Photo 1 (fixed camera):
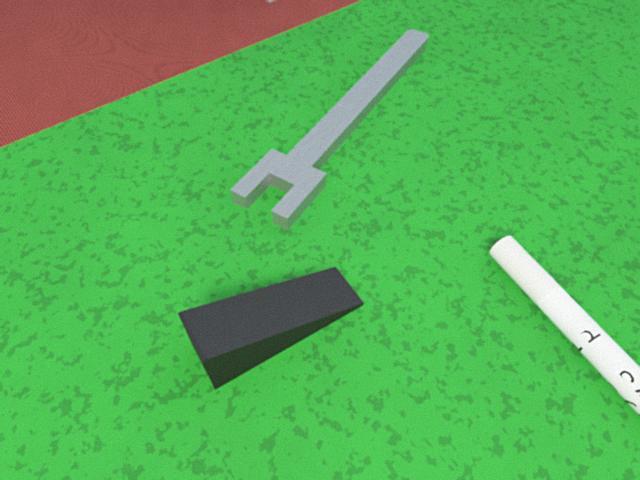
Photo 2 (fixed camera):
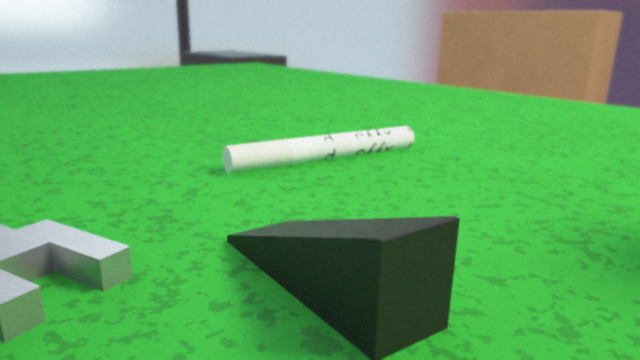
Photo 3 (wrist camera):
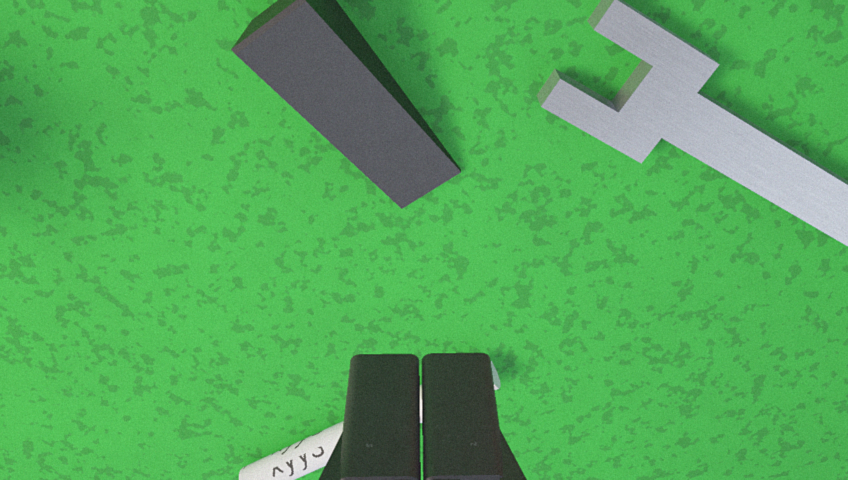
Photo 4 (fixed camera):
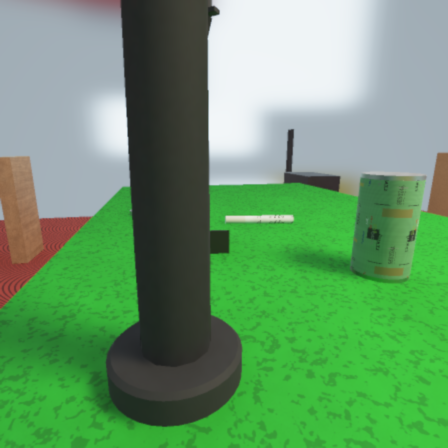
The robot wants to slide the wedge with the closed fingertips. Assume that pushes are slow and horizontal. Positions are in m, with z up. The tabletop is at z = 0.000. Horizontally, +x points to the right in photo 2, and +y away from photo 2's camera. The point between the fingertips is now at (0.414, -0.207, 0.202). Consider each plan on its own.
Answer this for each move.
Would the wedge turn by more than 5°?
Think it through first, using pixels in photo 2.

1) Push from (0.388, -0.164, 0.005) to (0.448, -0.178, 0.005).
Center of mass: (343, 261)
Path: (191, 260) to (364, 282)
The line of the push goes through the center of mass.
The fingertip meets that side 48° from head-on, so it slides along it, and the force ends up left of the center of mass.
That turns it clockwise.
Answer: Yes.

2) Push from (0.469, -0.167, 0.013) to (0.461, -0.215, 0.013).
Center of mass: (343, 261)
Path: (421, 246) to (428, 326)
Looking along the push, its line passes 0.026 m left of the center of mass.
Pushing on the left turns it clockwise.
Answer: Yes.

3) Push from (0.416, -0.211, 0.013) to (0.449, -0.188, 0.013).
Center of mass: (343, 261)
Path: (254, 315) to (371, 275)
Looking along the push, its line passes 0.014 m right of the center of mass.
Pushing on the right turns it counterclockwise.
Answer: Yes.

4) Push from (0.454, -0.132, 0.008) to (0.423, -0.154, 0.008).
Center of mass: (343, 261)
Path: (369, 222) to (291, 243)
Looking along the push, its line passes 0.029 m right of the center of mass.
Pushing on the right turns it counterclockwise.
Answer: Yes.

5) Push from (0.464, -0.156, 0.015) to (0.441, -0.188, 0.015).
Center of mass: (343, 261)
Path: (402, 228) to (343, 267)
Looking along the push, its line passes 0.006 m left of the center of mass.
Pushing on the left turns it clockwise.
Answer: Yes.

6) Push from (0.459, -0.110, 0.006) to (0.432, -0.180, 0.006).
Center of mass: (343, 261)
Path: (375, 208) to (314, 282)
Looking along the push, its line passes 0.008 m right of the center of mass.
Pushing on the right turns it counterclockwise.
Answer: Yes.
